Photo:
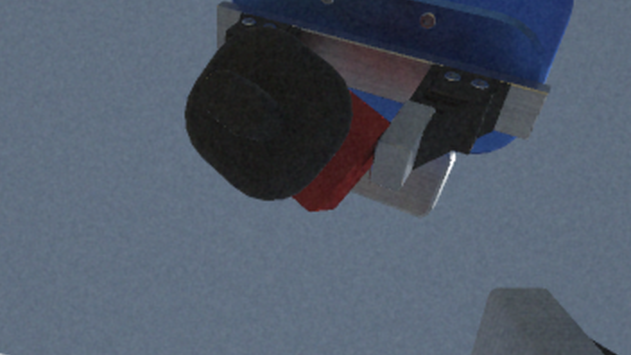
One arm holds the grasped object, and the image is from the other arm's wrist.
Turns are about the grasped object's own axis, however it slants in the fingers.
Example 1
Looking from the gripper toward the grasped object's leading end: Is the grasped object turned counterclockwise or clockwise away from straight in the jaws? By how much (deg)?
20° counterclockwise
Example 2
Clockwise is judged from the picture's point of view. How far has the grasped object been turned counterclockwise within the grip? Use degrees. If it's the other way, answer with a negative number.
-20
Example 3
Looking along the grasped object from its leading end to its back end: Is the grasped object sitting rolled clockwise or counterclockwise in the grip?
clockwise
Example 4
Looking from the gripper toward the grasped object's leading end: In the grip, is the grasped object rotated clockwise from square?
no
